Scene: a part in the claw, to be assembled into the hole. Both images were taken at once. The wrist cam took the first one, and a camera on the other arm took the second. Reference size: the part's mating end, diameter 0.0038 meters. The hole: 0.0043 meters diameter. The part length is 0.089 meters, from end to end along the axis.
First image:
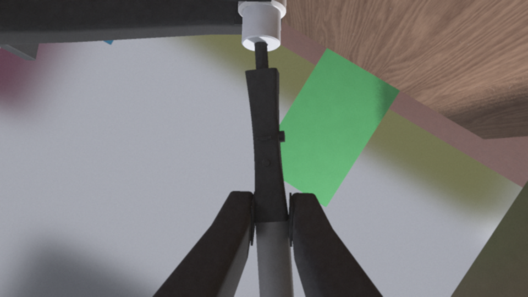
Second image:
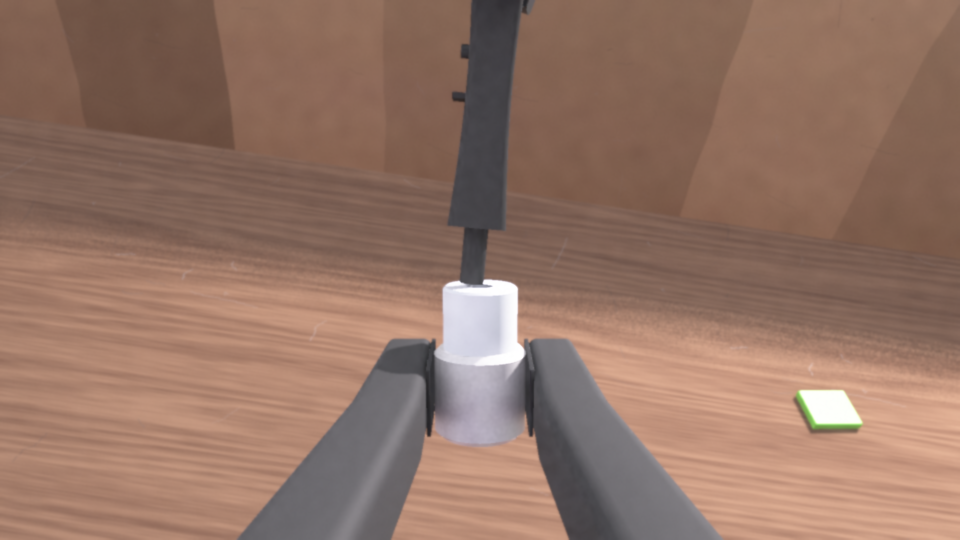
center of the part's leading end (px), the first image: [260, 43]
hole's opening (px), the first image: [260, 44]
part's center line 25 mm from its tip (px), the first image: [266, 127]
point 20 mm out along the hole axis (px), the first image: [258, 109]
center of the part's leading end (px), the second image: [471, 283]
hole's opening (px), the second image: [479, 286]
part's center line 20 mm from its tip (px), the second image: [483, 156]
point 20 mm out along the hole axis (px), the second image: [479, 157]
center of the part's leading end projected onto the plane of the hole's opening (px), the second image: [471, 285]
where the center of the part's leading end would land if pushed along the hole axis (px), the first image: [260, 42]
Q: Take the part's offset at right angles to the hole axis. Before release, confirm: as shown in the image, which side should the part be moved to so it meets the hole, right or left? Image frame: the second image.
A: Right
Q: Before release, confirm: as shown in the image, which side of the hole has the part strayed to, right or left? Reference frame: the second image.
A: Left
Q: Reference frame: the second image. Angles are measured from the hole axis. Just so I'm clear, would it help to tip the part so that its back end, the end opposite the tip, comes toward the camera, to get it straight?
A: Yes
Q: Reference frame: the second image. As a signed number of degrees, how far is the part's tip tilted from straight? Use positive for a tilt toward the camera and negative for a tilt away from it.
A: +4.5°
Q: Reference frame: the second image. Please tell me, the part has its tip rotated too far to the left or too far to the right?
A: Too far to the left.
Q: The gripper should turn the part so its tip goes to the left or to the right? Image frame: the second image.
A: So the tip goes to the right.
